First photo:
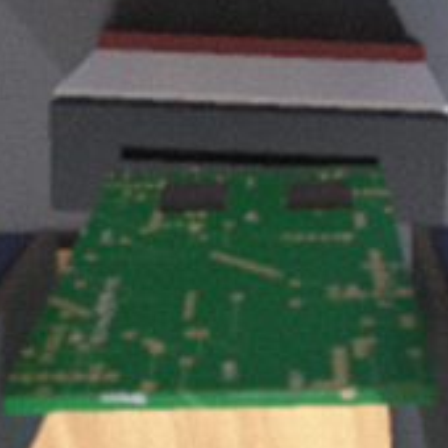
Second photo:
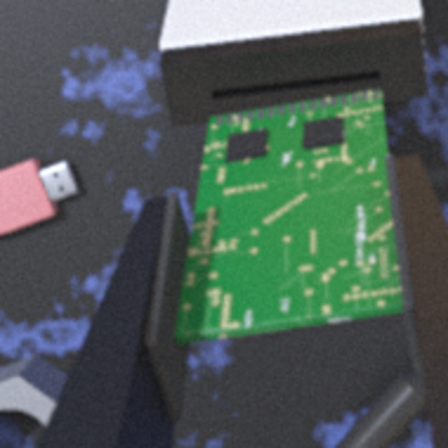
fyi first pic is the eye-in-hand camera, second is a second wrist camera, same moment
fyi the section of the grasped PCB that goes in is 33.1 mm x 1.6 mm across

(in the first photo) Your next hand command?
Turn the grasped PCB 3 deg clockwise, as seen from its tail end. Then slide it straight in.
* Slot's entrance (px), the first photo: (249, 158)
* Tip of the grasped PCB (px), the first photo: (247, 173)
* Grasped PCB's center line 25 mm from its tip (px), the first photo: (240, 234)
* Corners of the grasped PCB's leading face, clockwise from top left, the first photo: (112, 169), (381, 165), (381, 177), (113, 182)
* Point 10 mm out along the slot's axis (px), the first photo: (246, 176)
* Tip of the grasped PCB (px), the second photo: (295, 106)
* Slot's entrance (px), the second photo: (295, 85)
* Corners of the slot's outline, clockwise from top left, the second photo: (211, 90), (379, 70), (380, 79), (212, 99)
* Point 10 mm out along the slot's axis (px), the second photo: (295, 110)
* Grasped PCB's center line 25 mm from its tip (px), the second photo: (293, 173)
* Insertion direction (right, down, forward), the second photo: [-0.01, -0.52, 0.85]
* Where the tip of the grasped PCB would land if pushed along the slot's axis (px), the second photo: (295, 85)
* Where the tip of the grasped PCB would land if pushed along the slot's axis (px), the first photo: (249, 158)
